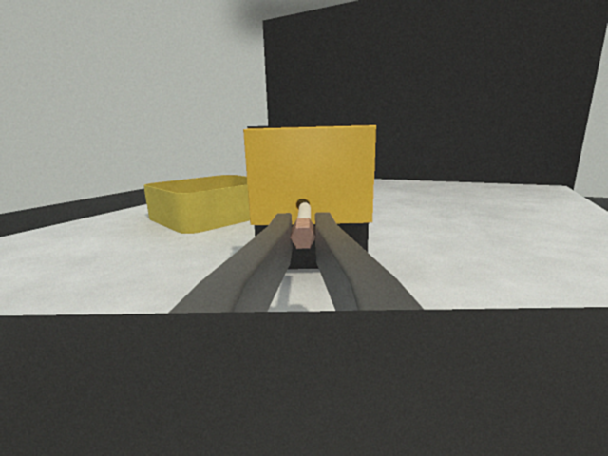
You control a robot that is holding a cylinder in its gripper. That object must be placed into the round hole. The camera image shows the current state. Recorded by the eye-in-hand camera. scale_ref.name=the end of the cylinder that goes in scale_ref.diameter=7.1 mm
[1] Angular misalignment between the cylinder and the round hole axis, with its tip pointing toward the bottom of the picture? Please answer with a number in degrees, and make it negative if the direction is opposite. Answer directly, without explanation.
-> 0
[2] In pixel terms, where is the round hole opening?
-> (302, 205)
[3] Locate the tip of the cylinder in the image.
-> (304, 208)
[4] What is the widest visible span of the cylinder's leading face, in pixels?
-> 11 px
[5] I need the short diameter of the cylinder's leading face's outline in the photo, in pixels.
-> 11 px
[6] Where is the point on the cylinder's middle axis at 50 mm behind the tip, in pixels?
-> (303, 230)
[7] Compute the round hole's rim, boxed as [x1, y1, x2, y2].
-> [296, 198, 309, 211]
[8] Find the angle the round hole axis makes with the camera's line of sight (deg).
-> 12°
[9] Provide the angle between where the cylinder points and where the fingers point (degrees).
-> 0°
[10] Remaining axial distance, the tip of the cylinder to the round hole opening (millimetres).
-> Hard to tell from nearly end-on: about 0 to 21 mm. A side view would settle it.
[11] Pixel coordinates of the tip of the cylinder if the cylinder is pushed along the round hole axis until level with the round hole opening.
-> (305, 204)
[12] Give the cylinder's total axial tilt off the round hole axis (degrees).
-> 0°
